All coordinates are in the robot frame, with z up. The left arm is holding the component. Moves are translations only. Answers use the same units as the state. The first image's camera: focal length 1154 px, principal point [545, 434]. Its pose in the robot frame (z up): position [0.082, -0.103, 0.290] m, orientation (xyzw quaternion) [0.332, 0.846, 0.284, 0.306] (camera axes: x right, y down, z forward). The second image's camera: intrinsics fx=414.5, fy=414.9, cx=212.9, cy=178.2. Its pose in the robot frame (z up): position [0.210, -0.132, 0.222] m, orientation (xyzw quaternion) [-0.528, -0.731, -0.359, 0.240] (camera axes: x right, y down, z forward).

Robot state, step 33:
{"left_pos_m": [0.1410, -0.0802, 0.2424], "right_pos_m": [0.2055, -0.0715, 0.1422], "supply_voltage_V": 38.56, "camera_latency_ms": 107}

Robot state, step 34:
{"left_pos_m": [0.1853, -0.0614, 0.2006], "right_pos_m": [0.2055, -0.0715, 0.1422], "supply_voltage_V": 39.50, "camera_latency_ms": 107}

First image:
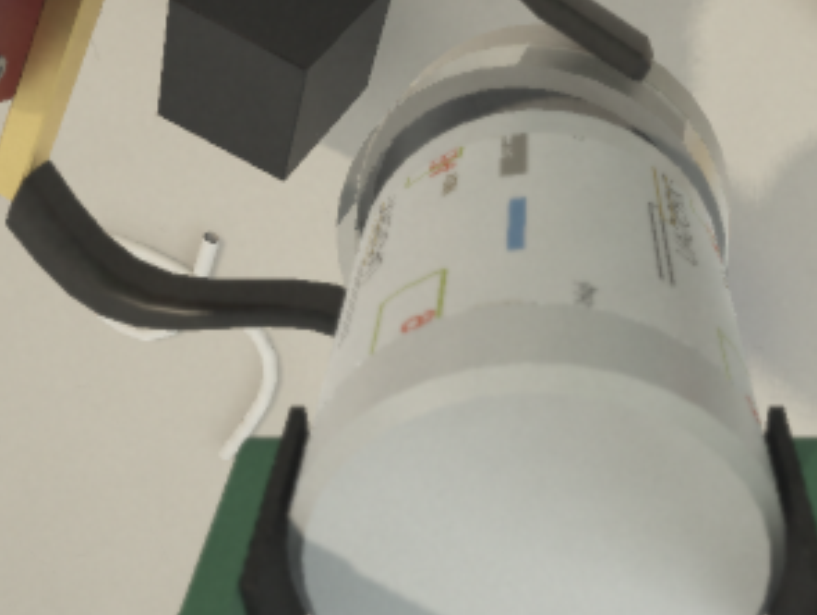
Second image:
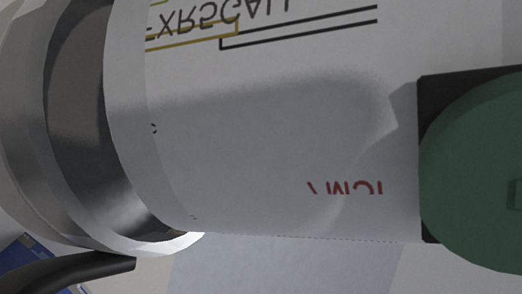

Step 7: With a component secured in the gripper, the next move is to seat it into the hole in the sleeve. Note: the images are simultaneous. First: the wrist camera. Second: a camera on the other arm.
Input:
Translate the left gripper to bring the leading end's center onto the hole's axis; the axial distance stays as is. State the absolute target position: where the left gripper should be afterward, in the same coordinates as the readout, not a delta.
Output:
[0.1875, -0.0629, 0.2012]
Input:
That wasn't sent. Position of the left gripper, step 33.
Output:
[0.1410, -0.0802, 0.2424]
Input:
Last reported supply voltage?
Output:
39.50 V
